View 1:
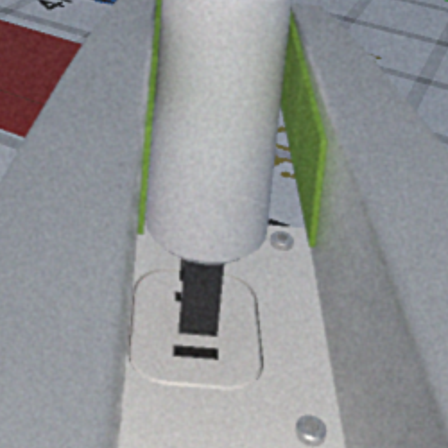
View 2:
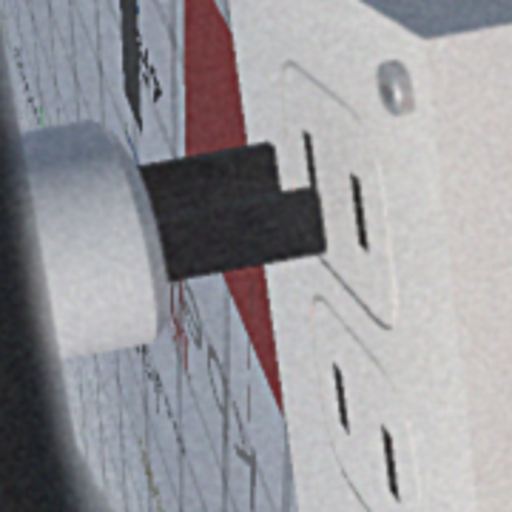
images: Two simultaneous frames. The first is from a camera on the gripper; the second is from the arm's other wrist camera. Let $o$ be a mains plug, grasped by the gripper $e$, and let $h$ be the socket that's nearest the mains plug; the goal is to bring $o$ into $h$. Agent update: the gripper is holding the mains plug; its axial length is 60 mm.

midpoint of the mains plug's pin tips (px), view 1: (197, 306)
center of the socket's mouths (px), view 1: (195, 324)
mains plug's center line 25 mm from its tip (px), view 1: (209, 170)
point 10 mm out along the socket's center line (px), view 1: (200, 271)
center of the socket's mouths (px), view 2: (334, 188)
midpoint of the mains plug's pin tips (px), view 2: (299, 194)
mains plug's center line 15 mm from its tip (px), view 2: (146, 222)
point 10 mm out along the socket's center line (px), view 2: (232, 206)
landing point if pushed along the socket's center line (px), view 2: (334, 187)
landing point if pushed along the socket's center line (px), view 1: (195, 324)

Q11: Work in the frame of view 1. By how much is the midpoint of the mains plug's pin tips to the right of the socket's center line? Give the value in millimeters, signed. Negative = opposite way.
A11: 0.0
